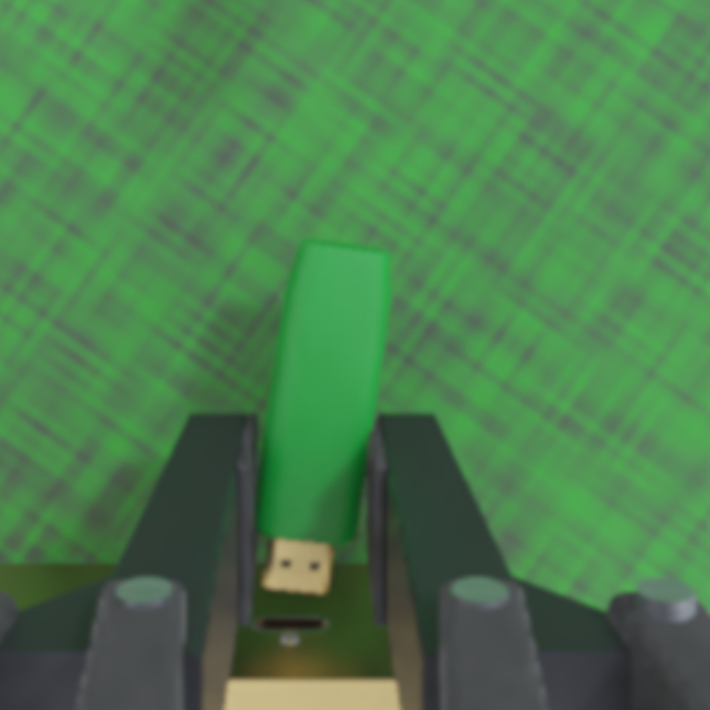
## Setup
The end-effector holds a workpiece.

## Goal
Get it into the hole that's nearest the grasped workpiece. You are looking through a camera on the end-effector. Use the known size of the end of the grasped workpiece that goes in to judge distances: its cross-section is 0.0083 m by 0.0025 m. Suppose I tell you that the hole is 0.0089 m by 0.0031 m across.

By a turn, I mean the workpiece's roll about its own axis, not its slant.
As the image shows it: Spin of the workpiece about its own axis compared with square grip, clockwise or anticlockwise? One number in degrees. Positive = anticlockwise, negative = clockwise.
8.6
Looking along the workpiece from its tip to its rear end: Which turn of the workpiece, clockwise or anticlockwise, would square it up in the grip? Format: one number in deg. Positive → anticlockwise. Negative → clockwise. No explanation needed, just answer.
8.6
